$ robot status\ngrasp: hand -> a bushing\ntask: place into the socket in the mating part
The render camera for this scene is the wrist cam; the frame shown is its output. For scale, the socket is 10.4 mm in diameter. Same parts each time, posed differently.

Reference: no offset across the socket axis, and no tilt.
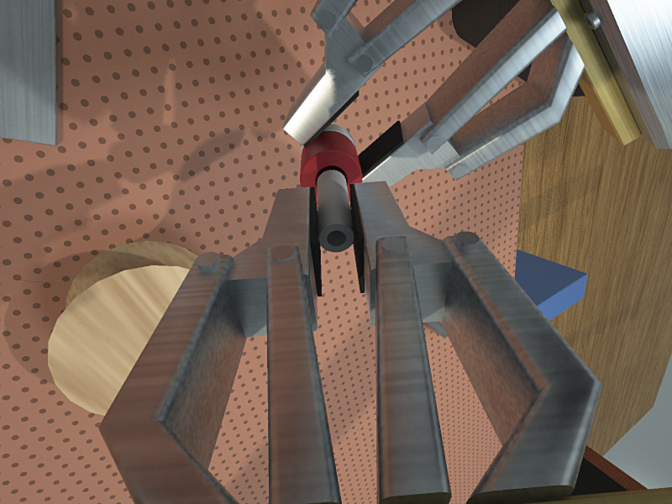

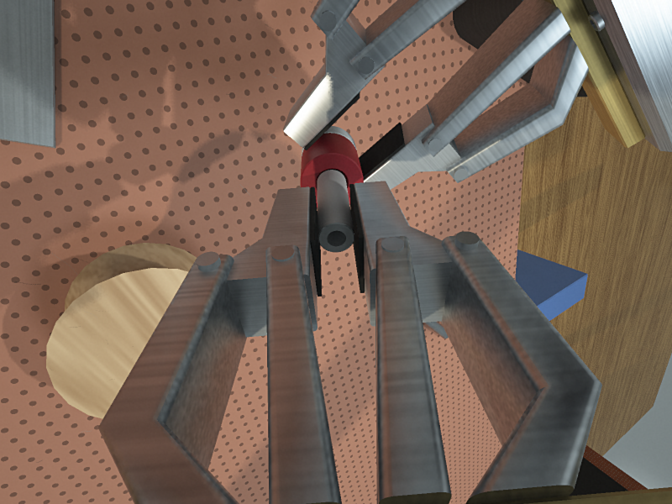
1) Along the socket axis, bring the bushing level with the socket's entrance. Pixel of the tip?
(331, 183)

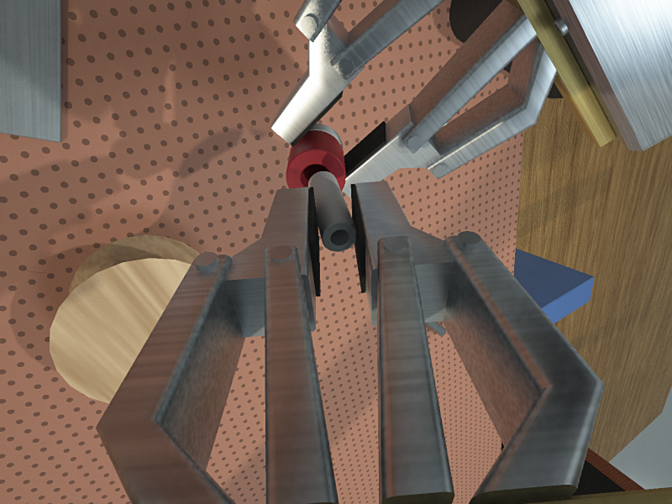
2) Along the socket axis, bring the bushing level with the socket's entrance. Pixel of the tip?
(322, 174)
